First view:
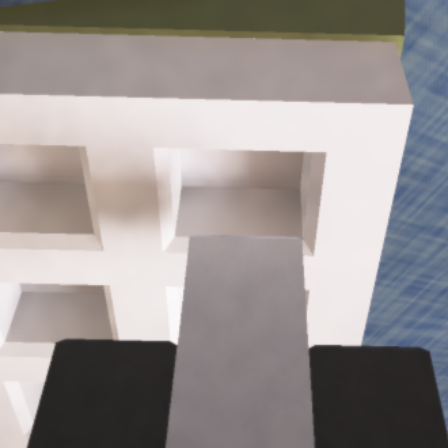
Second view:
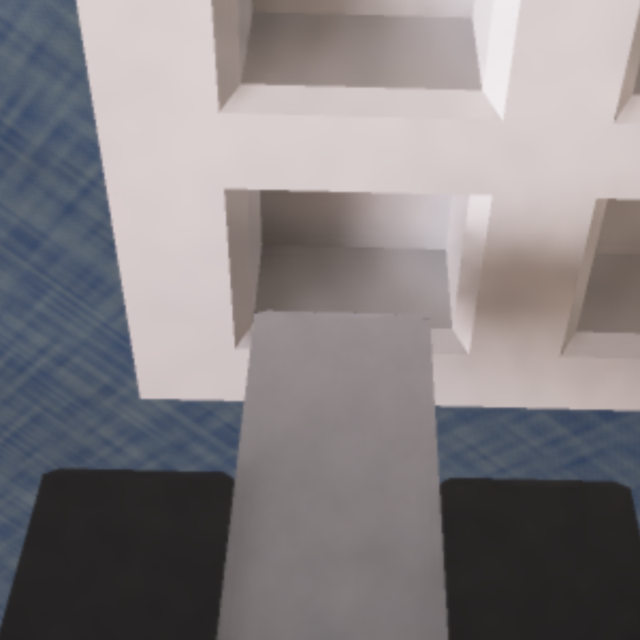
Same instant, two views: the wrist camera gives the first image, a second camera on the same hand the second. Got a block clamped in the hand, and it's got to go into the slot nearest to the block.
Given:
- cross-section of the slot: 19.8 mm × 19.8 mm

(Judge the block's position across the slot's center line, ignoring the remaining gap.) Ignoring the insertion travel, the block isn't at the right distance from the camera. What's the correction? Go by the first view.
Bring it closer to the camera.
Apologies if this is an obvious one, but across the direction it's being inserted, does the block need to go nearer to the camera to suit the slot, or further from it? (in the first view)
nearer
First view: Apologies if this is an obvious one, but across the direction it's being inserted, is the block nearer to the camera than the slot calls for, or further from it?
further
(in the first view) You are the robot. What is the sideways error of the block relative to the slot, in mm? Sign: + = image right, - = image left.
+1.1 mm
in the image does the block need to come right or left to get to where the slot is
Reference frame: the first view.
left
